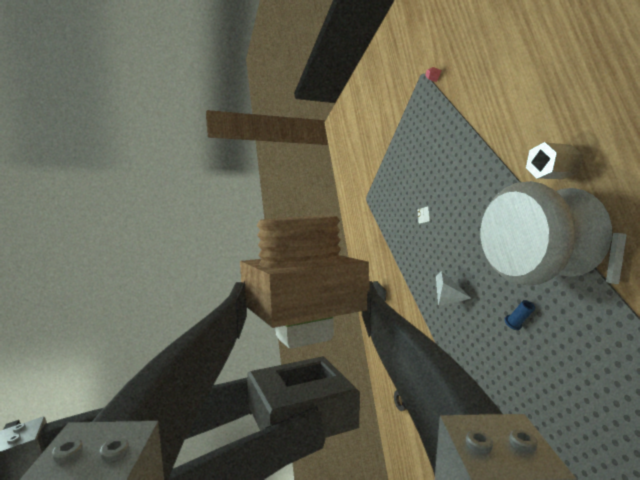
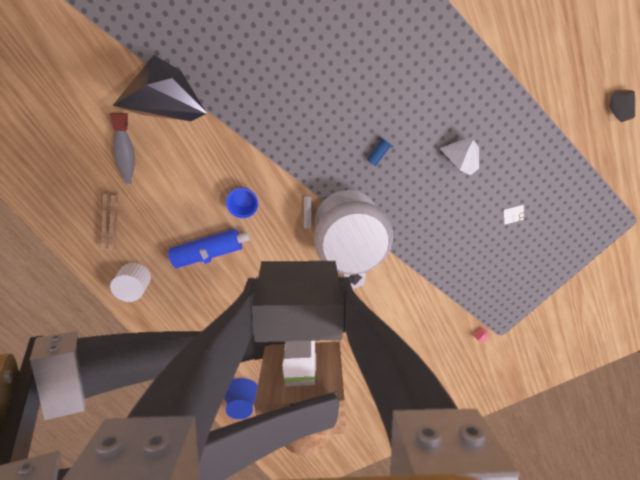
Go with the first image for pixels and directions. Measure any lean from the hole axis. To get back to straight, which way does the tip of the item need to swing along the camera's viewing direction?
Away from the camera

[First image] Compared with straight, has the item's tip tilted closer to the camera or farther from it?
Closer to the camera.

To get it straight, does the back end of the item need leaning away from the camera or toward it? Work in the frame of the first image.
Toward the camera

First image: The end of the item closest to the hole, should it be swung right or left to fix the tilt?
It should be swung left.

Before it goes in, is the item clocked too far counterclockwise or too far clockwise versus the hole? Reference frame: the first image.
counterclockwise

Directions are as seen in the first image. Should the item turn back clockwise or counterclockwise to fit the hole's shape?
clockwise

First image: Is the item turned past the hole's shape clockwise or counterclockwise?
counterclockwise

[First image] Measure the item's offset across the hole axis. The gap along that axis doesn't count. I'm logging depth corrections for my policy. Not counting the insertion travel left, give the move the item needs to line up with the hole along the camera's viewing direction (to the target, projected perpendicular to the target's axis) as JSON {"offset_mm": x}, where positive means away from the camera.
{"offset_mm": 5.3}

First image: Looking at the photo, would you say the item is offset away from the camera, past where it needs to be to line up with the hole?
No

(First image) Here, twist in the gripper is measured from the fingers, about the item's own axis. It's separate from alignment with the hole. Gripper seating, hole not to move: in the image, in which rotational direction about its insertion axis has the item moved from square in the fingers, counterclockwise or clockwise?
Counterclockwise

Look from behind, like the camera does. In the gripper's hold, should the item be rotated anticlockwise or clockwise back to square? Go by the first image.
It should be rotated clockwise by 24 degrees.

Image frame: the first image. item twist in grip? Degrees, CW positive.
-24°
